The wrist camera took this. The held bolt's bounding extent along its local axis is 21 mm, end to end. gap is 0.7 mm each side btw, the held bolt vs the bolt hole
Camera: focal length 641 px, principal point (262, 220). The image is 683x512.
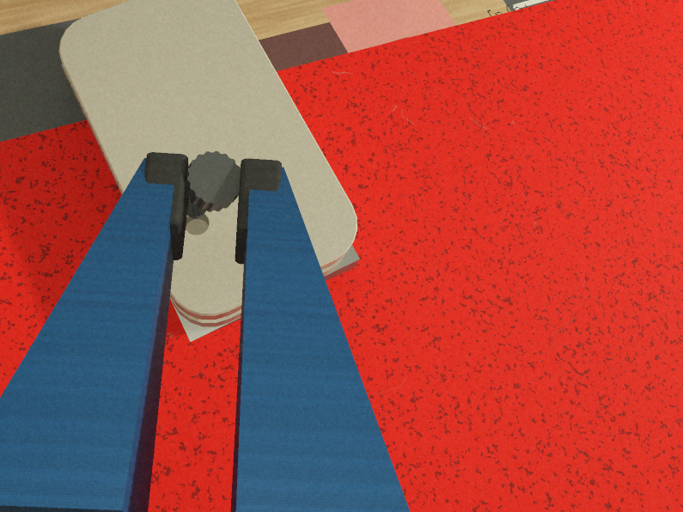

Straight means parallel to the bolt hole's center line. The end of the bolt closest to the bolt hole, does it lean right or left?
It leans left.
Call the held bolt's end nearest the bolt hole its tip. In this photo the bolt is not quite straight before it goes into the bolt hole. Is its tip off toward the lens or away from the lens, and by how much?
Away from the lens, 2°
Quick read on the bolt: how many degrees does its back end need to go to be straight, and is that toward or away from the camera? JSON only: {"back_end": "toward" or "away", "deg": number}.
{"back_end": "away", "deg": 2}
